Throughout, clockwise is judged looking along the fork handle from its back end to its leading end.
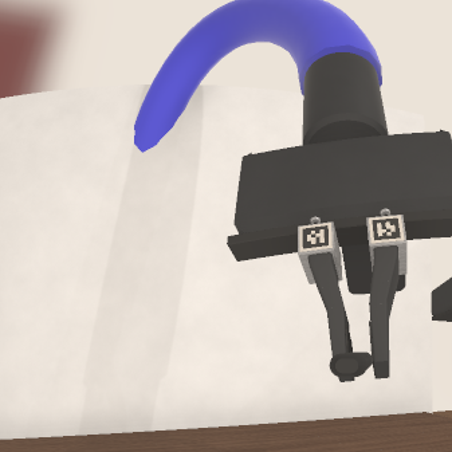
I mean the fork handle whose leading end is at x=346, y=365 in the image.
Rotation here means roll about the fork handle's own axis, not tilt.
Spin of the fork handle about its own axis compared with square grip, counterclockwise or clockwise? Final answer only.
counterclockwise

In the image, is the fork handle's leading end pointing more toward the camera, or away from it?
toward
